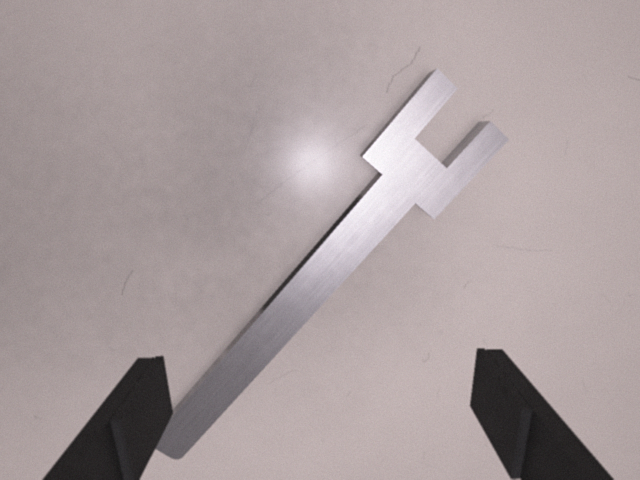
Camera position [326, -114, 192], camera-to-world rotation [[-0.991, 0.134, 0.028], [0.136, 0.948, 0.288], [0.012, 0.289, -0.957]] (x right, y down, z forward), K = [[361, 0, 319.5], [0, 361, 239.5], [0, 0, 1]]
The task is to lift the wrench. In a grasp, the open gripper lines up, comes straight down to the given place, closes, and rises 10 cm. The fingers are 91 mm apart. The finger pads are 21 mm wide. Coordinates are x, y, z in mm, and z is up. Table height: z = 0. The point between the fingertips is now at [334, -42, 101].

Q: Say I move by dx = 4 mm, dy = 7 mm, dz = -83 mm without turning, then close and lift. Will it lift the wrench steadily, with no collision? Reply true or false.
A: false
